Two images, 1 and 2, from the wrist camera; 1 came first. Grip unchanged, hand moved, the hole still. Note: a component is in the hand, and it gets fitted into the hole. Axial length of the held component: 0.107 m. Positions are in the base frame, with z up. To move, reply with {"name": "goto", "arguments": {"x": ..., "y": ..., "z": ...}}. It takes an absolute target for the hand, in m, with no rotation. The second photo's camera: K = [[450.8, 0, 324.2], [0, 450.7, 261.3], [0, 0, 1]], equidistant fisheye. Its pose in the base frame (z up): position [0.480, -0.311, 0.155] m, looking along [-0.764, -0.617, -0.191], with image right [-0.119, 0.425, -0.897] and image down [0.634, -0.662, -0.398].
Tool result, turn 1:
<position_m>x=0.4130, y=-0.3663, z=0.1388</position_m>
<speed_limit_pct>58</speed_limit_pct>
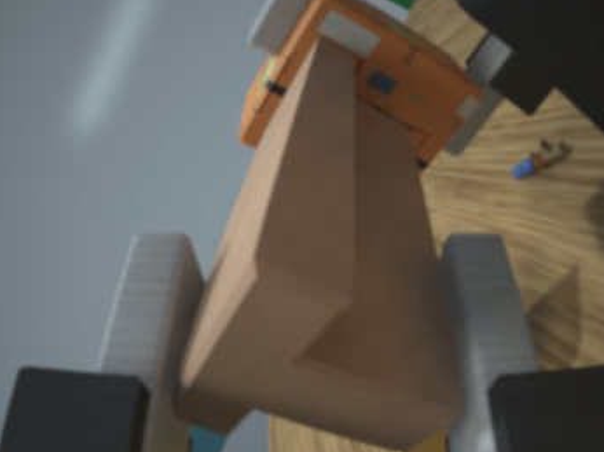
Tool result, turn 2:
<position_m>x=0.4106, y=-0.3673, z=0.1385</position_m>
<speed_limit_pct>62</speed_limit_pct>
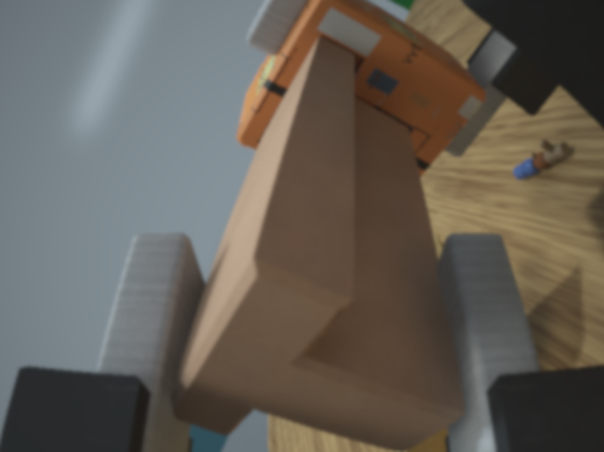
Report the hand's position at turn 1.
x=0.4130, y=-0.3663, z=0.1388
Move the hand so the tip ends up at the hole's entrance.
{"name": "goto", "arguments": {"x": 0.4077, "y": -0.3695, "z": 0.1371}}
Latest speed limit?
62%
